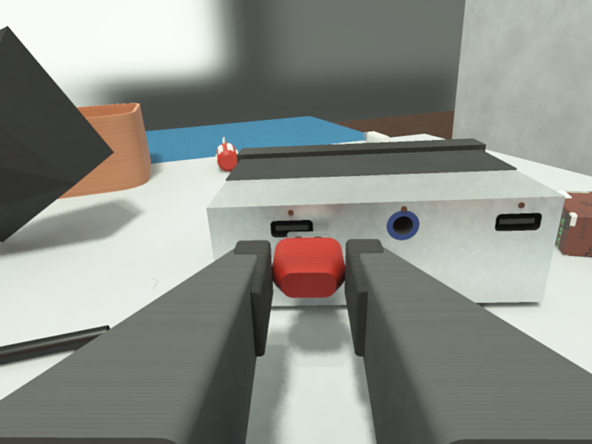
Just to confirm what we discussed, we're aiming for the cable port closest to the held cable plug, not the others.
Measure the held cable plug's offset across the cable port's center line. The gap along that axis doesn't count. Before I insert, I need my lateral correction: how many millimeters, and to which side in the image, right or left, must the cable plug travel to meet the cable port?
5.7 mm, left

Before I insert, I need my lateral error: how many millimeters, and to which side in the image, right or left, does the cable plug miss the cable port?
5.7 mm, right
